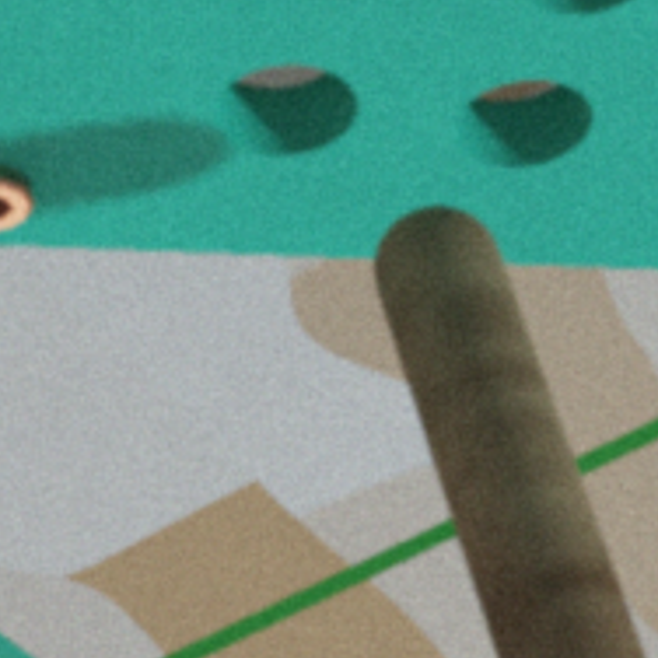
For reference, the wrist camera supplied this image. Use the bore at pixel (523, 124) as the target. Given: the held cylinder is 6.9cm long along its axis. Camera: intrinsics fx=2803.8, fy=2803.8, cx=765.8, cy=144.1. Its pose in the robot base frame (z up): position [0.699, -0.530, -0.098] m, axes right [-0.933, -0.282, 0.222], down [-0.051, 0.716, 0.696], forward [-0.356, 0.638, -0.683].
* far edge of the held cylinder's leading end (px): (423, 236)
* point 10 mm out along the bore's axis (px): (548, 273)
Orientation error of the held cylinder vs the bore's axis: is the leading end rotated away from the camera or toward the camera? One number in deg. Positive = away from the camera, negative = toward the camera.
-0.6
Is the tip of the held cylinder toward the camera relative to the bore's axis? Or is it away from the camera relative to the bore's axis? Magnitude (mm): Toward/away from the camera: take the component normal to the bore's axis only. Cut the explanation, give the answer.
toward, 2.5 mm
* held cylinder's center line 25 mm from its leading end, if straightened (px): (479, 647)
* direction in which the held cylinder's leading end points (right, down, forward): [-0.34, -0.76, 0.56]
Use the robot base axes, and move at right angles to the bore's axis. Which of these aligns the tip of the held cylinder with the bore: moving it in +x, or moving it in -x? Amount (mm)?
-x, 6.7 mm
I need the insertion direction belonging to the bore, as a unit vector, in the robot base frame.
[0.00, -0.13, -0.99]
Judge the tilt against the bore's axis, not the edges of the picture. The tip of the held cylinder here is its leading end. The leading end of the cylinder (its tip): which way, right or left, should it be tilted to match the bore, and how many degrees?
Right, 9.1°
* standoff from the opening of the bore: 7.2 mm
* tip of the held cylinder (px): (421, 220)
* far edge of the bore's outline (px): (529, 166)
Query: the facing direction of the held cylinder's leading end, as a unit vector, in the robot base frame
[0.15, -0.09, -0.98]
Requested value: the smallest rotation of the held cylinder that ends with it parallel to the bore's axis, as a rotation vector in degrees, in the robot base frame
[-2, 9, -1]
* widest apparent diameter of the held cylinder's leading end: 58 px
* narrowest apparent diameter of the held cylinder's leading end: 33 px
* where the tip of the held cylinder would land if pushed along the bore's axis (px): (406, 113)
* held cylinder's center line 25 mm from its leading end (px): (561, 629)
